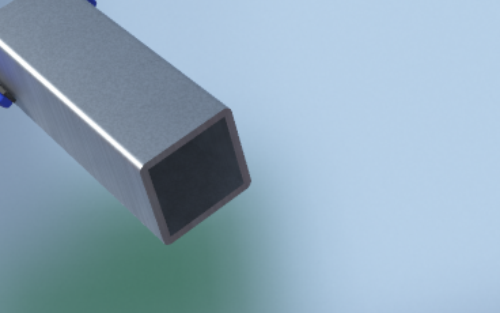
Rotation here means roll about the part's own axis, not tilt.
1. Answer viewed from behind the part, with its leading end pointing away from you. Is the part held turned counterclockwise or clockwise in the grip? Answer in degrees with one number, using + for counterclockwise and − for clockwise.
+22
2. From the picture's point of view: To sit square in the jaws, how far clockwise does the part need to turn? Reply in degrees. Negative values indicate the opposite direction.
-22
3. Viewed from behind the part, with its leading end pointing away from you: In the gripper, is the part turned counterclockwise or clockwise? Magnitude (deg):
22° counterclockwise
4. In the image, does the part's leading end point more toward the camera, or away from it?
toward
